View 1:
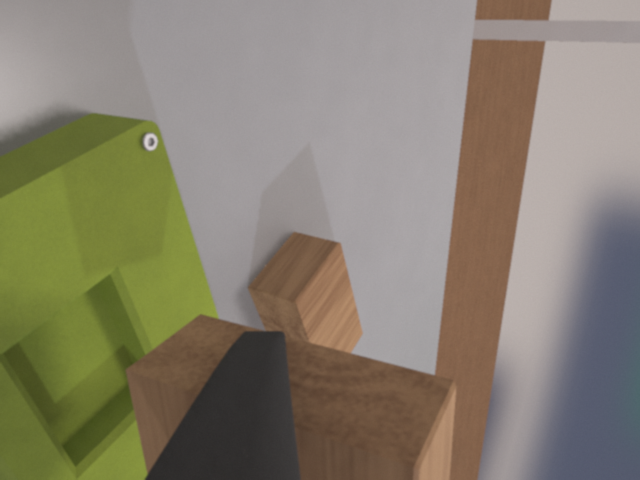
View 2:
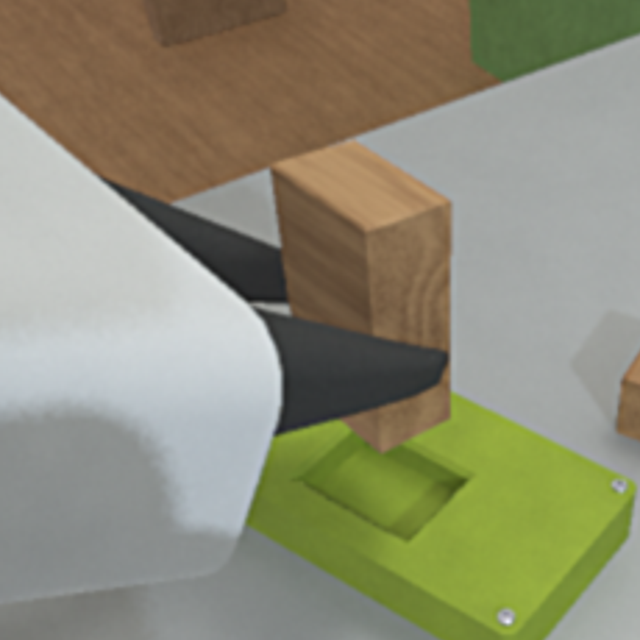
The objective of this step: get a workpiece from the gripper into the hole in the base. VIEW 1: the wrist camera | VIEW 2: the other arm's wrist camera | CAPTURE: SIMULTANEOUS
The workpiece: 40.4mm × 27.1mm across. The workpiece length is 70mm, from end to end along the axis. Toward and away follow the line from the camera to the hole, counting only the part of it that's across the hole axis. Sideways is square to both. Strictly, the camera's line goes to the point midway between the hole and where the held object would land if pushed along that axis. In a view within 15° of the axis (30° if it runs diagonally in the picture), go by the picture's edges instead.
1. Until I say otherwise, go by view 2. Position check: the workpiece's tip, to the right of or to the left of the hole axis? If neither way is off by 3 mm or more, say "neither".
neither

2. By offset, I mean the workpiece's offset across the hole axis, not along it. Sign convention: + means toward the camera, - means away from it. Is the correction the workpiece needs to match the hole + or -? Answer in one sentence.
The correction is +.

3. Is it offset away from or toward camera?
Away

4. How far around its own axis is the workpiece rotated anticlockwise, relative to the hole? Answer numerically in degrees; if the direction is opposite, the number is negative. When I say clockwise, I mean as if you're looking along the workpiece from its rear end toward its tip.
-12.4

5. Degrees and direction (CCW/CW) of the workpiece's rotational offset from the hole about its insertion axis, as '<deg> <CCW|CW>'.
12.4 CW

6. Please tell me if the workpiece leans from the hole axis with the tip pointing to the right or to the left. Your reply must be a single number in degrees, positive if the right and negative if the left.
-4.0

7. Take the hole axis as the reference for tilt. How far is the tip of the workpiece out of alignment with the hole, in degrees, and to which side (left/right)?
4.0 degrees, left

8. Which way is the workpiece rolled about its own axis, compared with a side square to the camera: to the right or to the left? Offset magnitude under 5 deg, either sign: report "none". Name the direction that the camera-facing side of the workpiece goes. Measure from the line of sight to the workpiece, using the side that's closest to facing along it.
right

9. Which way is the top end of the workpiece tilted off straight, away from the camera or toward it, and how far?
Away from the camera, 4.0 degrees
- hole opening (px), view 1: (97, 373)
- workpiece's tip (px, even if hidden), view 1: (174, 404)
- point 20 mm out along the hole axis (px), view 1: (144, 398)
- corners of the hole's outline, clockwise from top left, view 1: (7, 355), (114, 275), (162, 387), (79, 470)
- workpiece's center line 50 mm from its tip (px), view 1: (347, 465)
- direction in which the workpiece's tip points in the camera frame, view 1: [-0.89, -0.15, 0.43]
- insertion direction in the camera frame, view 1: [-0.84, -0.20, 0.50]
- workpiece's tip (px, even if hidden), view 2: (375, 405)
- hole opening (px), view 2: (381, 475)
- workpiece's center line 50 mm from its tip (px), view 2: (365, 255)
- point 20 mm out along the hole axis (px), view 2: (374, 431)
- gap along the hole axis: 29 mm
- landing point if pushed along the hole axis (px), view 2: (386, 471)
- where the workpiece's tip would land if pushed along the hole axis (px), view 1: (102, 368)

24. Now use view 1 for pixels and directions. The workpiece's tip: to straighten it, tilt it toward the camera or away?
Away, by 2.4°.

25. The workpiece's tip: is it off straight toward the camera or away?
Toward, by 2.4°.

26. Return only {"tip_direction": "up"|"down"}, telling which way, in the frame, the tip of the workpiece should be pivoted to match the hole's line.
{"tip_direction": "up"}

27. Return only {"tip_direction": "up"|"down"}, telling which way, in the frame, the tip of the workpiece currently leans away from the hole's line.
{"tip_direction": "down"}
